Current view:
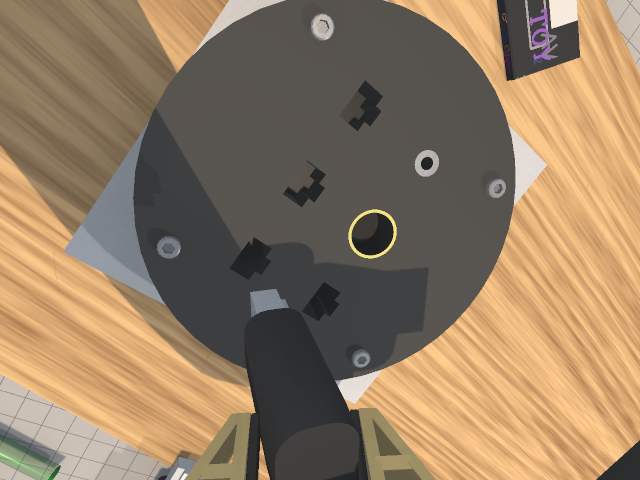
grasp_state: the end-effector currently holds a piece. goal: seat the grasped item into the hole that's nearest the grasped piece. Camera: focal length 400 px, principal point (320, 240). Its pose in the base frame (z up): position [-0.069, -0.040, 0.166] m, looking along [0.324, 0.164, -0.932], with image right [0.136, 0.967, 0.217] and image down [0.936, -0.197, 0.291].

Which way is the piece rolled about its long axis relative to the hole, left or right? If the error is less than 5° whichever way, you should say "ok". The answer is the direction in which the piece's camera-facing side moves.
left
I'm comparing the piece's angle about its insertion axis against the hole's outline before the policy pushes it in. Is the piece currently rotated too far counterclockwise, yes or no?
Yes.
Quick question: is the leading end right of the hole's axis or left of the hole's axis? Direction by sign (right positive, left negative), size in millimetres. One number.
1.1
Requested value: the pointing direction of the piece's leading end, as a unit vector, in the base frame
[-0.08, -0.07, -0.99]
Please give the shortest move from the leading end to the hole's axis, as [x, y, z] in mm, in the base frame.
[-7.4, -0.9, 0.0]
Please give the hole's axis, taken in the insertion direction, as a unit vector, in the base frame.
[0.00, 0.00, -1.00]
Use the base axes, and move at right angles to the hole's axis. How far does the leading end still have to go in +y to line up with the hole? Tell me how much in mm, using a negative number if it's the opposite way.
-0.9
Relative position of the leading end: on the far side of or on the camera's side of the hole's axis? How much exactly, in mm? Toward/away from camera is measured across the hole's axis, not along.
far side, 7.4 mm
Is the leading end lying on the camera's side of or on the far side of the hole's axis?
far side
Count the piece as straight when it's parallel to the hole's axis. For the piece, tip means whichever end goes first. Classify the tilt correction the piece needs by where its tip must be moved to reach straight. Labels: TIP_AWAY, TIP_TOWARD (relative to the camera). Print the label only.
TIP_AWAY
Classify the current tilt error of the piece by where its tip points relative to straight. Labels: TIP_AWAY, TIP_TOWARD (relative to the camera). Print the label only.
TIP_TOWARD
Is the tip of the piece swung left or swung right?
It's swung left.
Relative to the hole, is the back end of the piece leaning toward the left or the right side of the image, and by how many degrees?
Toward the right side, 4 degrees
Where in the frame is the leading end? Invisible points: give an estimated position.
(263, 310)
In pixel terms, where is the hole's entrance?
(250, 258)
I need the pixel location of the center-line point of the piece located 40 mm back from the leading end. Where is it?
(304, 429)
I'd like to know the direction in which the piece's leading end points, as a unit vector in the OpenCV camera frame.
[-0.29, -0.35, 0.89]
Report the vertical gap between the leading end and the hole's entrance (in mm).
20.0 mm
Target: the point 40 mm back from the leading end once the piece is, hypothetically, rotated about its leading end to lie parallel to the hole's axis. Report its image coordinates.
(285, 420)
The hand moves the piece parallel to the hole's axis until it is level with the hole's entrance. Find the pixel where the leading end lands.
(258, 280)
